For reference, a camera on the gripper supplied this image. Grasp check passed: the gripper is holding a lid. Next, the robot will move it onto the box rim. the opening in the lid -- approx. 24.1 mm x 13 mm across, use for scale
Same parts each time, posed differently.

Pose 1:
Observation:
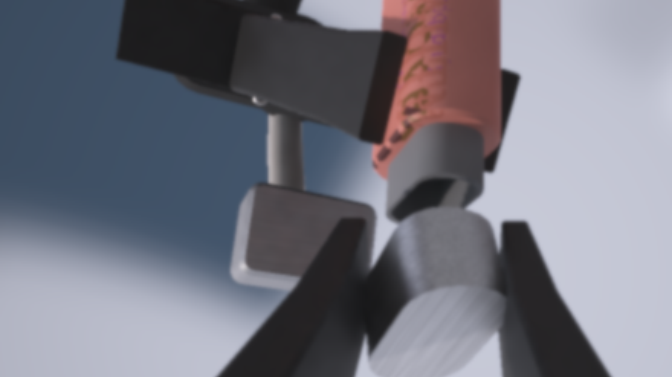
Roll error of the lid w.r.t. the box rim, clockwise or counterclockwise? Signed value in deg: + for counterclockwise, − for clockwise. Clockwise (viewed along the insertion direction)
-1

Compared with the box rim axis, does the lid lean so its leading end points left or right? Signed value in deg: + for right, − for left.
-8

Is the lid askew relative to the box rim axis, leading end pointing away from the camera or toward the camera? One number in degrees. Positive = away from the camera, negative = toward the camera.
18

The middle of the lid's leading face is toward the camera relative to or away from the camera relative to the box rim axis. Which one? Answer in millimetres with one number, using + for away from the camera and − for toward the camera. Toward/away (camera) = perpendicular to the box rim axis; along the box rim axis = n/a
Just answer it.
-2.1

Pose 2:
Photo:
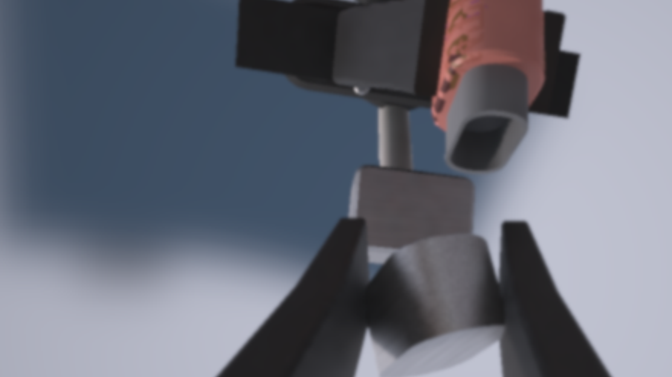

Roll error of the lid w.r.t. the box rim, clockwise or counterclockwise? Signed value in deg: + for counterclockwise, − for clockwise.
-11

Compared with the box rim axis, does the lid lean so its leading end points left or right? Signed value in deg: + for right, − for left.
-15

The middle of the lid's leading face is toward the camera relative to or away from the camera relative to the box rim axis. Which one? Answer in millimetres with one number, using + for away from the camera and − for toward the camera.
-4.5

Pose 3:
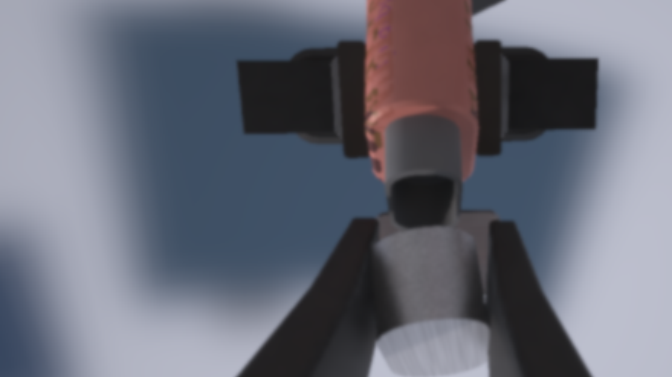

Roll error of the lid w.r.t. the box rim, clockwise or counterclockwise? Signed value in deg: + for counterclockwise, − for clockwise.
5

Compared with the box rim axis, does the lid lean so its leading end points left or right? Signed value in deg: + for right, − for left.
-5

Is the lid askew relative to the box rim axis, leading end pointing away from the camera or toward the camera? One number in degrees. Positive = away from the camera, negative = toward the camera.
6

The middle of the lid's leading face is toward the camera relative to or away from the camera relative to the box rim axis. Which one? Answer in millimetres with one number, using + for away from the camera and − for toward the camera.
4.6

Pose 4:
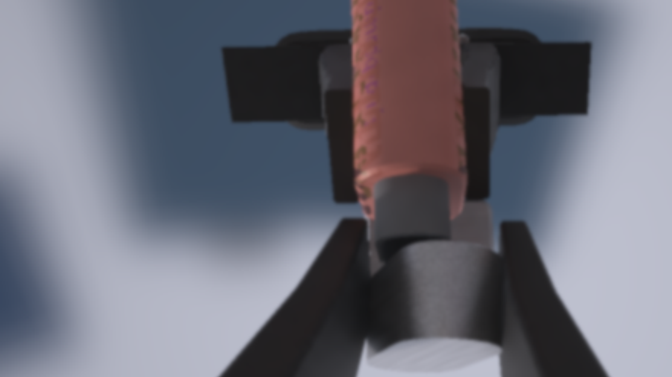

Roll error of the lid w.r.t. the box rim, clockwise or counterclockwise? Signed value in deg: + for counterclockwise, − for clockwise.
-22

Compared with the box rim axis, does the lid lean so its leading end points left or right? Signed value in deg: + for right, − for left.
4

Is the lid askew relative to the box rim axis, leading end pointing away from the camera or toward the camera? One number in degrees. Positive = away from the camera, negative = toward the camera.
5

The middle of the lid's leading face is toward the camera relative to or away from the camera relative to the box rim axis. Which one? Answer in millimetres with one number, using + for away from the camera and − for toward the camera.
0.1

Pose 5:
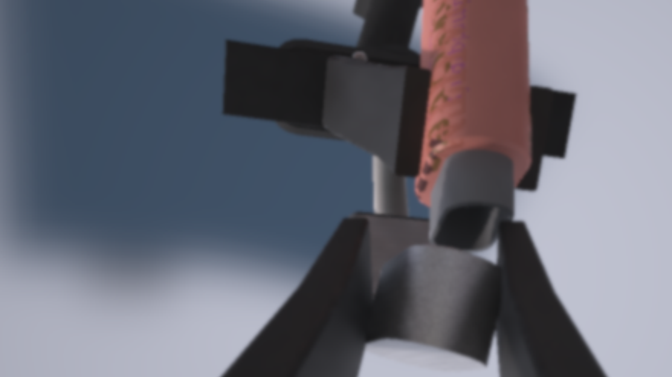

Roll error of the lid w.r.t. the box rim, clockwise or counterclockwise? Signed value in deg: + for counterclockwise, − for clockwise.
-10

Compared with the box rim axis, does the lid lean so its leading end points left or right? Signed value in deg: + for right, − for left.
13

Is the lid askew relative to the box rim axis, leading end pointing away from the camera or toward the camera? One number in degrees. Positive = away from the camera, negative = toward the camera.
-3

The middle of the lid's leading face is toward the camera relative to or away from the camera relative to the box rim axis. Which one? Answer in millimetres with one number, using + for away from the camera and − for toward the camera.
-3.6

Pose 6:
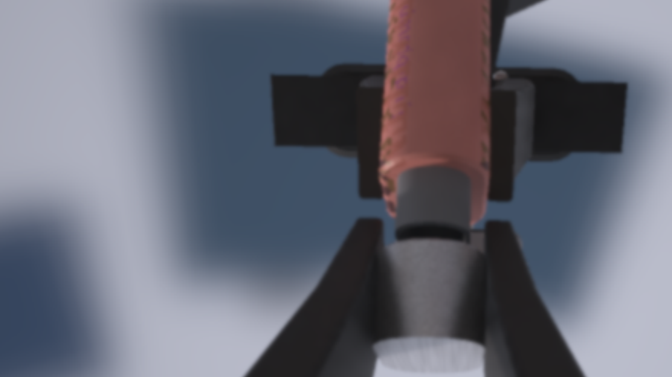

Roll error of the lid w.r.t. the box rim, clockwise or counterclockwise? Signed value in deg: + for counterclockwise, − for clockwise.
0

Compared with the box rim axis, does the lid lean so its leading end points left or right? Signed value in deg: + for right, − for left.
0

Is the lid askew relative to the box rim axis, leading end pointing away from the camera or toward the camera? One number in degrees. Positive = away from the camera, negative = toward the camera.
0

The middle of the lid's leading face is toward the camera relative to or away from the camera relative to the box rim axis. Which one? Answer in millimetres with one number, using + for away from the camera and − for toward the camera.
0.0

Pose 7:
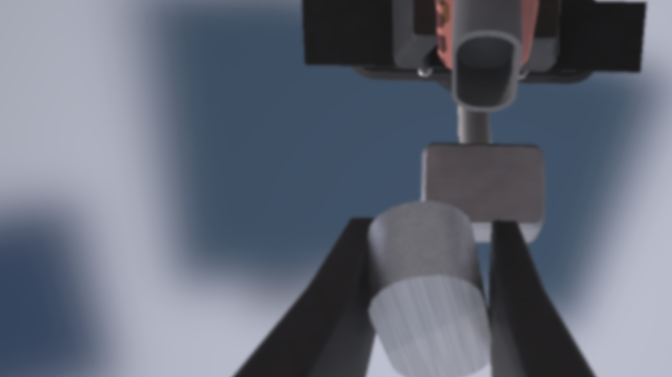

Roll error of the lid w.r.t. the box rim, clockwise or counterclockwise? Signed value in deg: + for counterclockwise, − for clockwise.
8

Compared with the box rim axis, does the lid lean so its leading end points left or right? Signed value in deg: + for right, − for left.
-6

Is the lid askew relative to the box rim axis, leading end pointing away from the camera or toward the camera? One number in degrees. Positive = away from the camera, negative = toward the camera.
21

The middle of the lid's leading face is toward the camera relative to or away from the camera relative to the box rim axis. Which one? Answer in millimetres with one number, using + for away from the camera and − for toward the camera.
2.6

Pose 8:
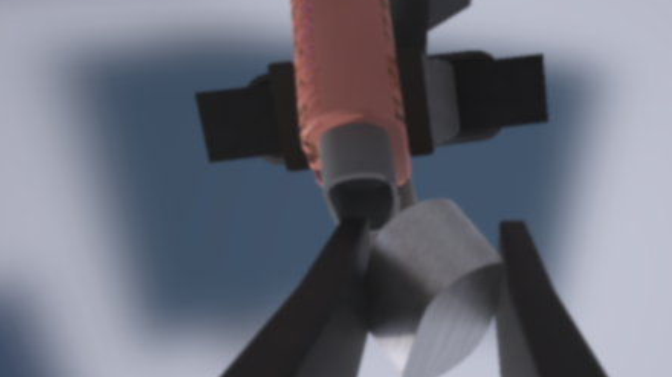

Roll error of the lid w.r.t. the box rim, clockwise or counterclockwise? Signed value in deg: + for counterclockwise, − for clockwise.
-23

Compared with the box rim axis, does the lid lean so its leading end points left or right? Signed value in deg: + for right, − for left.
-25

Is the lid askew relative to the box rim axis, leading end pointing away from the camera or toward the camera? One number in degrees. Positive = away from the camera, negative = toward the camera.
14

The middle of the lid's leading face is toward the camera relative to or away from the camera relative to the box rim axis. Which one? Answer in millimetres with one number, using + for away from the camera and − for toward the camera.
-2.4
